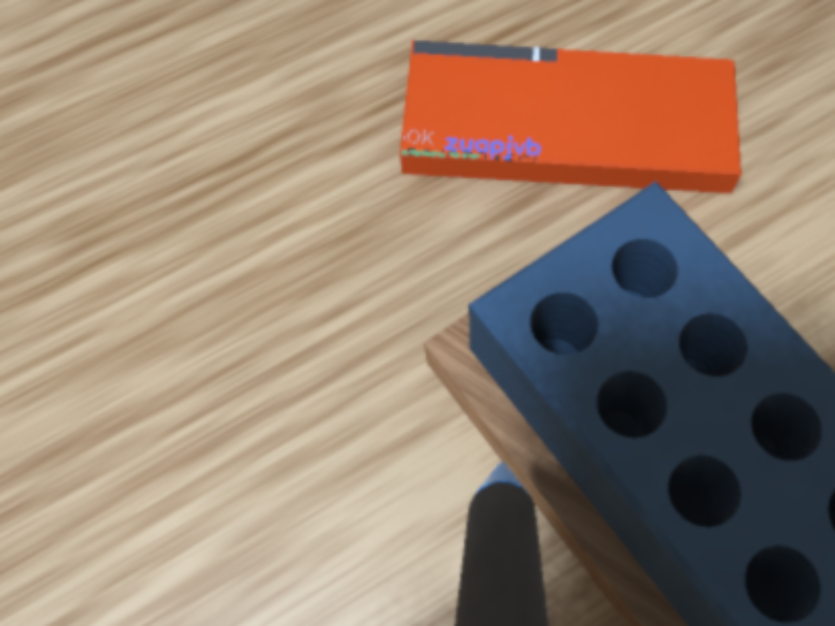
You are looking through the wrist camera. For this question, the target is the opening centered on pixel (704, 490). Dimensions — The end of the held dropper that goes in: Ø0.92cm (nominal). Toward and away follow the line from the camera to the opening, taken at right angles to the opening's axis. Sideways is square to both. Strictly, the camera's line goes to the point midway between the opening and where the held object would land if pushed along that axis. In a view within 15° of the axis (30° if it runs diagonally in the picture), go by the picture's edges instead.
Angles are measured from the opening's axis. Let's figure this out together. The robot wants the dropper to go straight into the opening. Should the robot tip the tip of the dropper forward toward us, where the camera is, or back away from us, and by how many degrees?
Forward toward us, 28 degrees.

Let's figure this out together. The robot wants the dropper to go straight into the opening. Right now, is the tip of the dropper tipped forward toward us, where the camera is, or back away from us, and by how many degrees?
Back away from us, 28 degrees.

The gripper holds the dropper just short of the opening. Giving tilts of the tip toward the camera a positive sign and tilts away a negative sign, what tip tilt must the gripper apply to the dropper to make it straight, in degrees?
+28°

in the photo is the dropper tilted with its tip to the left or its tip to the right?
left

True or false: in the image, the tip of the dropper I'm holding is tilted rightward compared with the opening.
False

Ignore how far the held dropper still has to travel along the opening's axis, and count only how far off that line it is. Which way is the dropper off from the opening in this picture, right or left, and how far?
Left, 29.9 mm
